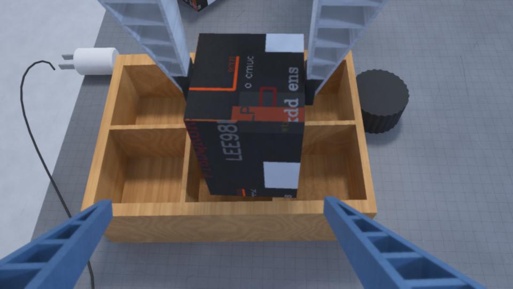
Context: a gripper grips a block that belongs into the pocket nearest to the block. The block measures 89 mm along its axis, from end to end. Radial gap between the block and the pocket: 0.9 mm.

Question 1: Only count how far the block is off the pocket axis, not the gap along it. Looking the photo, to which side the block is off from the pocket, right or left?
Right
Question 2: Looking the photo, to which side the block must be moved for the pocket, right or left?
Left
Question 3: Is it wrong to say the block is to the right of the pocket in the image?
No
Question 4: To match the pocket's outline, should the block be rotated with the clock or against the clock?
against
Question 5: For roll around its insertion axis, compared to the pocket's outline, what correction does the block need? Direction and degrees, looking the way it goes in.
Counterclockwise 3°
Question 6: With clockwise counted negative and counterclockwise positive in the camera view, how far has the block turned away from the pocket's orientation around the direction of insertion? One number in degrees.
-3°
